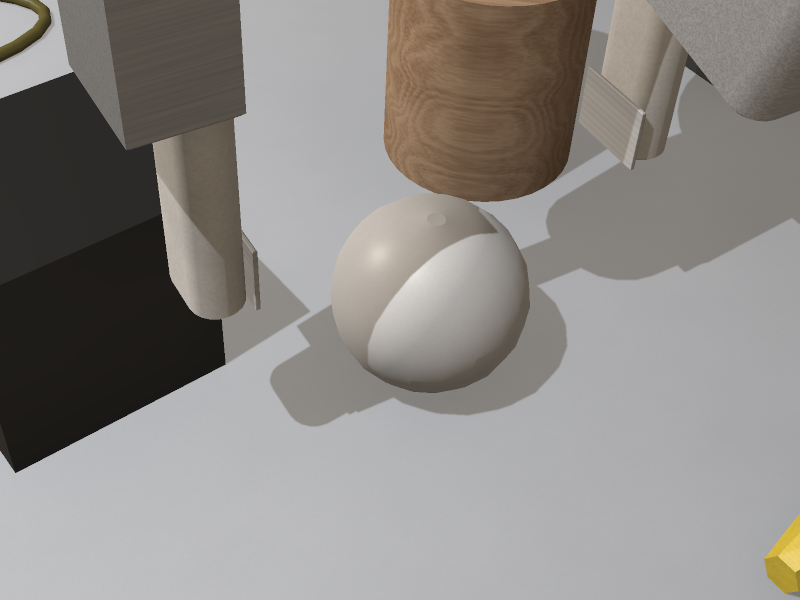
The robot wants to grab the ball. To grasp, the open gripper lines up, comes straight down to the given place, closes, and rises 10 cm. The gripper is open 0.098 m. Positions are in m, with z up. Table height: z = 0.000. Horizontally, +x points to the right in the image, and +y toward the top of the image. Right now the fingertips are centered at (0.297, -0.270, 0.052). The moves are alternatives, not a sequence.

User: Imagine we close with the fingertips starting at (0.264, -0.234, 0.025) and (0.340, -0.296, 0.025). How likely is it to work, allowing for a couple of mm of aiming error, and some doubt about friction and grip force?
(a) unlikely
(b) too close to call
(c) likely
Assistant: c

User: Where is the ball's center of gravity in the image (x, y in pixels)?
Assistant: (430, 293)

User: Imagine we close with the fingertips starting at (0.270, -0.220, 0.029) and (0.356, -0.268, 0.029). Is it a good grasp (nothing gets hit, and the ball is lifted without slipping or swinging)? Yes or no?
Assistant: No

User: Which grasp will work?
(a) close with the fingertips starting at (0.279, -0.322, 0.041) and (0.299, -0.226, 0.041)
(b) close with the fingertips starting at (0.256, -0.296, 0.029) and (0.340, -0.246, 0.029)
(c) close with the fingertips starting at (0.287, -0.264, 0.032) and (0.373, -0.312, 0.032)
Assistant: (b)

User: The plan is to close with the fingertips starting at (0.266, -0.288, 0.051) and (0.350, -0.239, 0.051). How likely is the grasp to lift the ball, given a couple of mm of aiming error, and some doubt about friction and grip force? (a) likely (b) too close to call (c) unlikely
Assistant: c
